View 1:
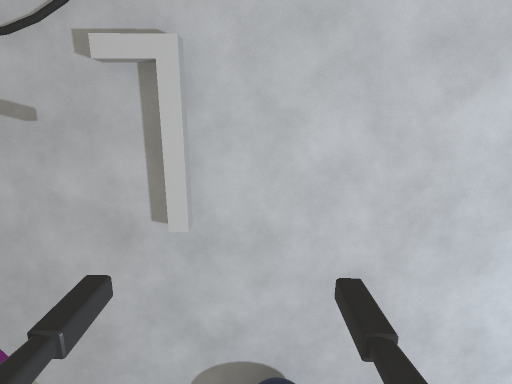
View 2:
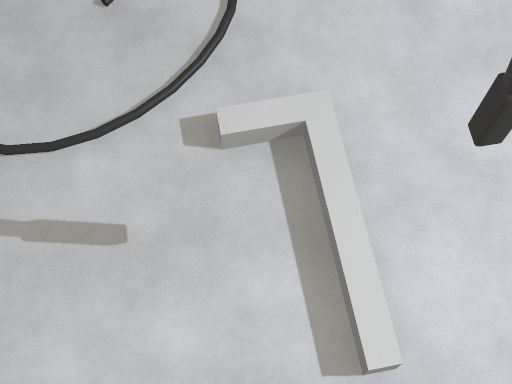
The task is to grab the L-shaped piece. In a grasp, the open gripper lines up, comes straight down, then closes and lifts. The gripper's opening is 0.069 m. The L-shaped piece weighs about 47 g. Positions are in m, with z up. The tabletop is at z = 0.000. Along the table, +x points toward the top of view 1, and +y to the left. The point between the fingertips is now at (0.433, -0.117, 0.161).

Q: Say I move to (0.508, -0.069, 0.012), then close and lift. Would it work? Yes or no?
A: Yes

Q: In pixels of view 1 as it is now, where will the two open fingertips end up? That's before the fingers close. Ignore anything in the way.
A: (126, 81) and (221, 83)
